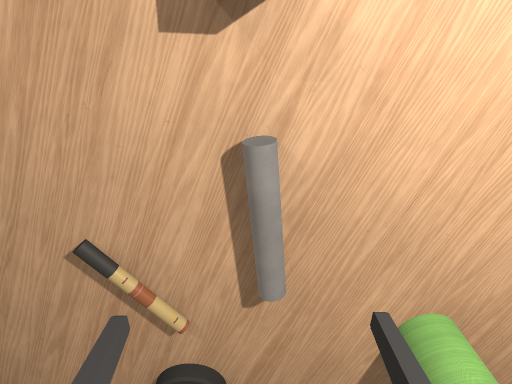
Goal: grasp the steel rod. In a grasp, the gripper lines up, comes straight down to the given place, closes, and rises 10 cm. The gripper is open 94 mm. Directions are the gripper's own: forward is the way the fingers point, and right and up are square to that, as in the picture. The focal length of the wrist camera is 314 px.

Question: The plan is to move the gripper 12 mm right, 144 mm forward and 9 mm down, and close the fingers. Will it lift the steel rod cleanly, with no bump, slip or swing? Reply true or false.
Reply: false

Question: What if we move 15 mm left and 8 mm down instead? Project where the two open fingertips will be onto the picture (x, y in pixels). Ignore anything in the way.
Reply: [93, 337] and [330, 333]
